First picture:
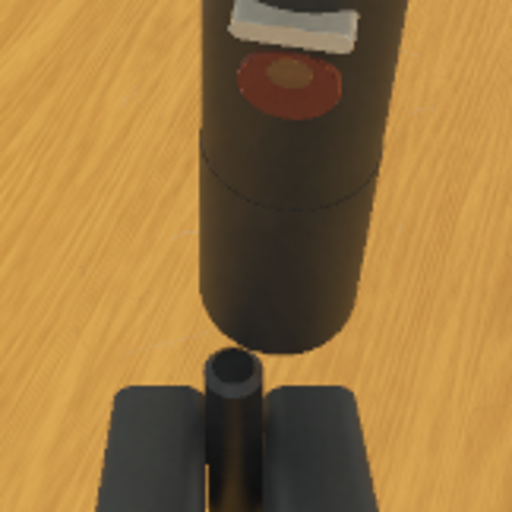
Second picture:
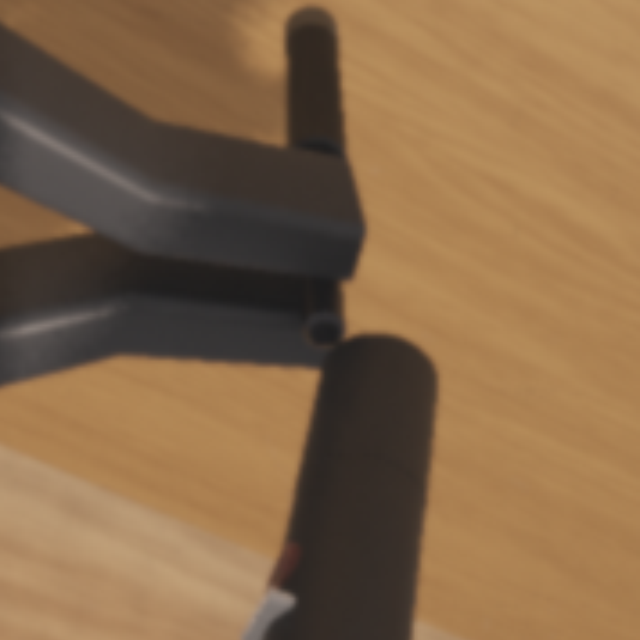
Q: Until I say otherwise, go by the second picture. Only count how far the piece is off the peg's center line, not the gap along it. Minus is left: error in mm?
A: 6.7 mm
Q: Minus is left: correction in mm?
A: -6.7 mm
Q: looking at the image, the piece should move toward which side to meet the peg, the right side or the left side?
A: the left side
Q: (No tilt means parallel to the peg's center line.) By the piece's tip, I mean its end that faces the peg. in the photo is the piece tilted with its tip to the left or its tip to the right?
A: right
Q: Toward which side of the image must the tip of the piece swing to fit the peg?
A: Left
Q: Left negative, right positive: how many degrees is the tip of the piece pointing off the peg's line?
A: 9°
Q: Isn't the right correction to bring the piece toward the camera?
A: Yes
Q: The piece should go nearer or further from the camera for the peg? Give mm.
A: Nearer, 6.9 mm.
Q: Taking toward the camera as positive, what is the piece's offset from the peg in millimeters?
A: -6.9 mm
